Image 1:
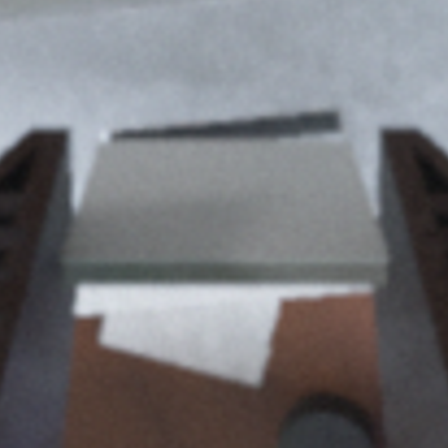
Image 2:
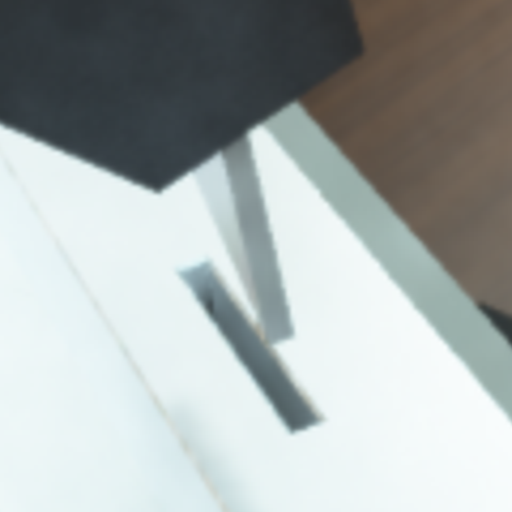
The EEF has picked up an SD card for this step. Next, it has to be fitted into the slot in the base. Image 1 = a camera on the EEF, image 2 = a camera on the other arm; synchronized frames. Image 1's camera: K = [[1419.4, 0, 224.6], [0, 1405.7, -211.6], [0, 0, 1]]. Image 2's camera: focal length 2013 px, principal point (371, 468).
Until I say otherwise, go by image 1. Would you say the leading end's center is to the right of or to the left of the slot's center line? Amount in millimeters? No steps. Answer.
Right, 1.4 mm
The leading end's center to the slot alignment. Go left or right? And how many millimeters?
Left, 1.4 mm
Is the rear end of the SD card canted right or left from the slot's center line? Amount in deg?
Right, 6 degrees
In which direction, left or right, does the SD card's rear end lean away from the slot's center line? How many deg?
Right, 6 degrees
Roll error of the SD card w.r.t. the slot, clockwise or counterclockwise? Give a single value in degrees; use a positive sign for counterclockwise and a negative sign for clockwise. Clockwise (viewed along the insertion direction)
-7
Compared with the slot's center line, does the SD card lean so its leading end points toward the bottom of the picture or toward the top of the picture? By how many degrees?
Up, 5 degrees
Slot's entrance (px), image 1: (222, 133)
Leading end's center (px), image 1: (225, 150)
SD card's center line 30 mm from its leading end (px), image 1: (225, 264)
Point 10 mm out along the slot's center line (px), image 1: (210, 152)
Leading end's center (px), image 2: (236, 241)
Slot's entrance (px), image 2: (246, 339)
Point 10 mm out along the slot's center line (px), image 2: (228, 237)
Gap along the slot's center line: 10.4 mm
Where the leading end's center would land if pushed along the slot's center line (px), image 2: (254, 348)
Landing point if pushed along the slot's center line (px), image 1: (236, 130)
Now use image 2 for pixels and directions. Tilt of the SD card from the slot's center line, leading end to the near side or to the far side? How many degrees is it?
Far side, 7 degrees
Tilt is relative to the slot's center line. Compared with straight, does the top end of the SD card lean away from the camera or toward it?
toward
